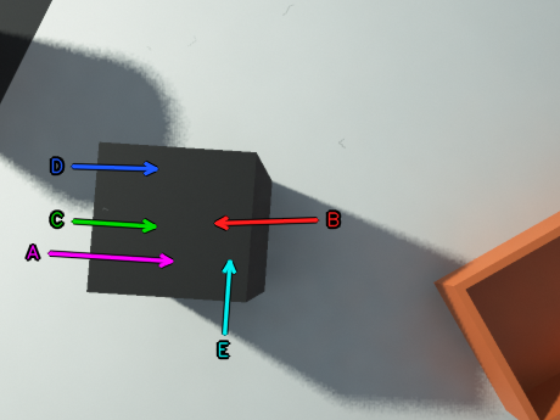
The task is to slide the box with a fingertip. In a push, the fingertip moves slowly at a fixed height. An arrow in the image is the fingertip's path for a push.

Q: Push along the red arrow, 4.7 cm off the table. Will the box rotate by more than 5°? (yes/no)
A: no
